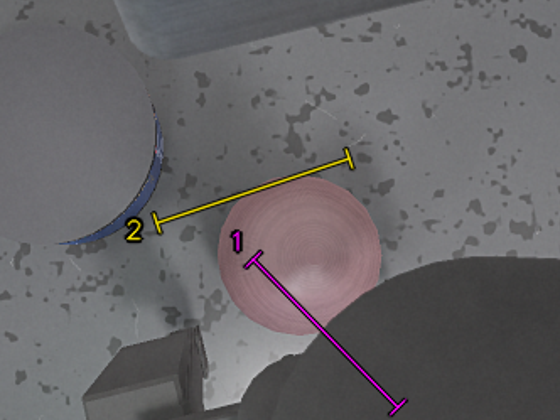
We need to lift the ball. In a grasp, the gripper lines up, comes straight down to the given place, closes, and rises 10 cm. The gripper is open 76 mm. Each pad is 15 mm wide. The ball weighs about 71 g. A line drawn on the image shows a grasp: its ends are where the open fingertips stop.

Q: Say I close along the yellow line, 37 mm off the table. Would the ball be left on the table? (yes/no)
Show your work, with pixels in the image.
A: Open fingertips: (156, 223) and (349, 158)
Way in: clear.
The fingers overlap it by 15 mm from their tips.
They meet a corner or a slope.
That's too steep for friction to hold.
Answer: yes
